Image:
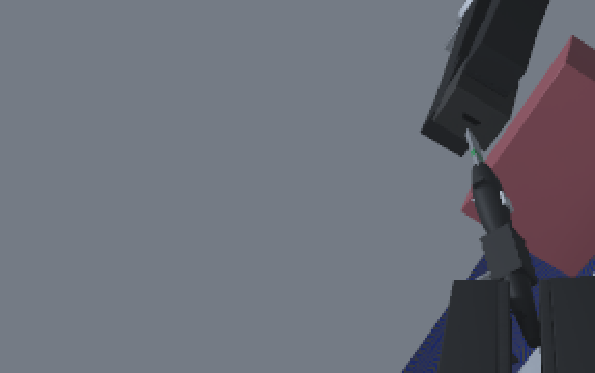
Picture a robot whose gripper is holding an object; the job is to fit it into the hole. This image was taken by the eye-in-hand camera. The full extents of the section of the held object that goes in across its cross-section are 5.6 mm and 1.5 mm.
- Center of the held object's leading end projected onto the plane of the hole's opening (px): (476, 110)
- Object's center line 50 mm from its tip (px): (511, 267)

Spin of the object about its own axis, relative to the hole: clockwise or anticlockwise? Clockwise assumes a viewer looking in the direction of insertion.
Clockwise

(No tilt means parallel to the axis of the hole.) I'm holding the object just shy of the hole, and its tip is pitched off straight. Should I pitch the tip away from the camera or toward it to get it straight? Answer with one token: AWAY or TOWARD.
AWAY
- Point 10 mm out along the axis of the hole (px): (464, 137)
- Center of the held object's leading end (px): (469, 131)
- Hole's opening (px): (470, 120)

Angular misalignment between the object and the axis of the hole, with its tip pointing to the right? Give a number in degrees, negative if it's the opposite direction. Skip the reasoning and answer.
-23

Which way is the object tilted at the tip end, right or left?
Left
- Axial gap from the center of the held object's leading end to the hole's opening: 12.4 mm

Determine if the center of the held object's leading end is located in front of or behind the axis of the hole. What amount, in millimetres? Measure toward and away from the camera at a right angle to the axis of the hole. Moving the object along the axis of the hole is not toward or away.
In front, 4.1 mm

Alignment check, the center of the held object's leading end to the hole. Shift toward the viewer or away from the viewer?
Away
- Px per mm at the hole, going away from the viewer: 2.8
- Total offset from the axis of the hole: 4.1 mm
